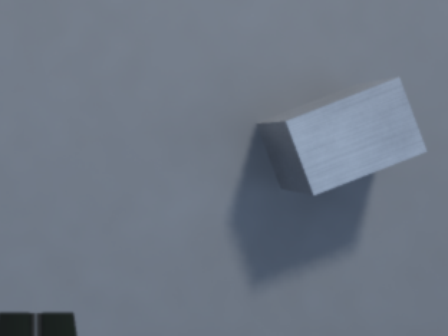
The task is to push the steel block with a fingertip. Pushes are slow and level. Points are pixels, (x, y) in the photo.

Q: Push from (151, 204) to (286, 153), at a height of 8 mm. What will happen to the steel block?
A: It slides along with almost no turn.

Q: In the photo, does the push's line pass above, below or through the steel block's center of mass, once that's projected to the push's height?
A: Through it

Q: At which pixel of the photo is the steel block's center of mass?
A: (336, 136)

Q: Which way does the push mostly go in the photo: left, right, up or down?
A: right
